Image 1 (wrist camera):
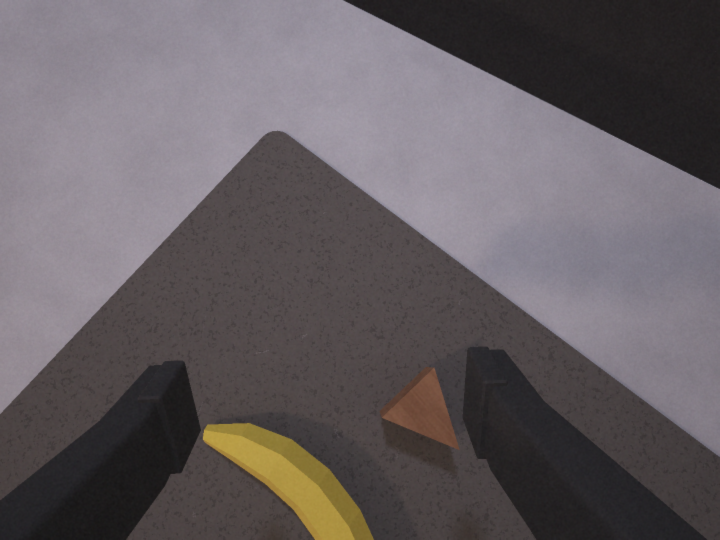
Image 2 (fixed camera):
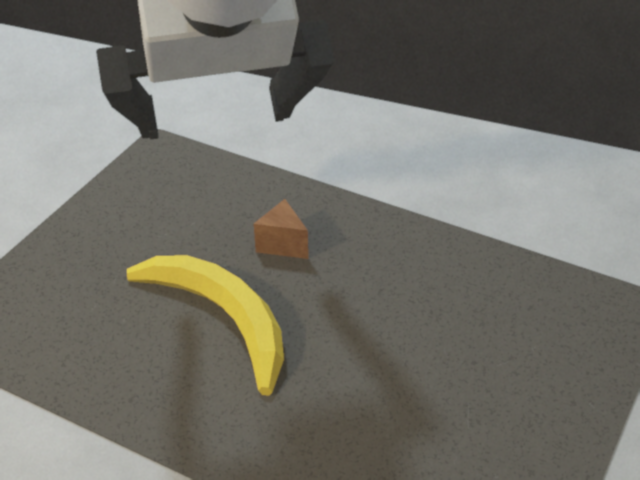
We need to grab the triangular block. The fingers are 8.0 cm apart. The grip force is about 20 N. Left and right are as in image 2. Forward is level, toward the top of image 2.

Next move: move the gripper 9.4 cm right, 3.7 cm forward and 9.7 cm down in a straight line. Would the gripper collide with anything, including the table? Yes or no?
Yes
